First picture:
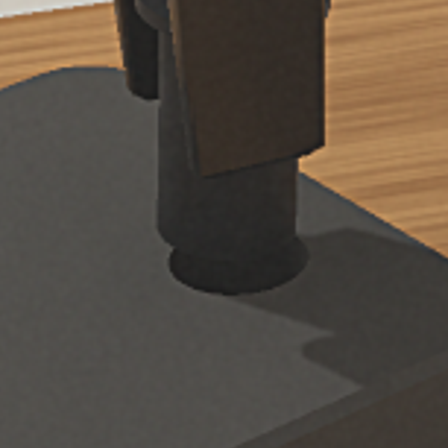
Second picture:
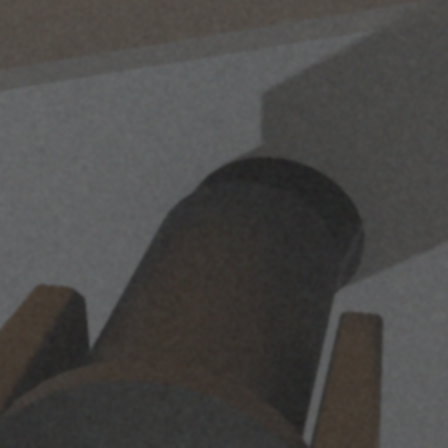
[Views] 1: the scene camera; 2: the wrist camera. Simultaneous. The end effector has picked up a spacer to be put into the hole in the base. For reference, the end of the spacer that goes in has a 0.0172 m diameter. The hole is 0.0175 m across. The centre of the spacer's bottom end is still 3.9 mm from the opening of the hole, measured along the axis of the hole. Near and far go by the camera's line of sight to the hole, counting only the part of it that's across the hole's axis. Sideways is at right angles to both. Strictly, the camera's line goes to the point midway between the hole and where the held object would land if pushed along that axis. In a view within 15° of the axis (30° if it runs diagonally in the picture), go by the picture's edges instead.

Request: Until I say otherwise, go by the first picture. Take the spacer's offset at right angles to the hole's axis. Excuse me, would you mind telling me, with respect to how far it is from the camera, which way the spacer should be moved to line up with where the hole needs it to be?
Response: Nearer the camera
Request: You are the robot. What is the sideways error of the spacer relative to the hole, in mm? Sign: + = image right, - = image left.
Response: -1 mm
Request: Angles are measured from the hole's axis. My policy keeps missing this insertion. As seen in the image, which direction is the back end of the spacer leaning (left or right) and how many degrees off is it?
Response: Right, 5 degrees
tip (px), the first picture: [226, 226]
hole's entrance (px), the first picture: [238, 258]
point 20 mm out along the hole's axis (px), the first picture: [227, 116]
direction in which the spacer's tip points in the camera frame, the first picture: [0.01, 0.89, 0.45]
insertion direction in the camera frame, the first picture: [0.10, 0.89, 0.45]
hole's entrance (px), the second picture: [274, 235]
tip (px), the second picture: [246, 263]
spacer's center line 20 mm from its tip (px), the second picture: [193, 403]
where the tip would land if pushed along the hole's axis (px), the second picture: [255, 239]
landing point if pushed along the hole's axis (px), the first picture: [228, 253]
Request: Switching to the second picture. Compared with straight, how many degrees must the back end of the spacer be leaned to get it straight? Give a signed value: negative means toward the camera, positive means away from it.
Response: +5°
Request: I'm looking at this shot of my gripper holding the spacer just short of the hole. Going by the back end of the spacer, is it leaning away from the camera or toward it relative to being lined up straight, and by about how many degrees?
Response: Toward the camera, 5°
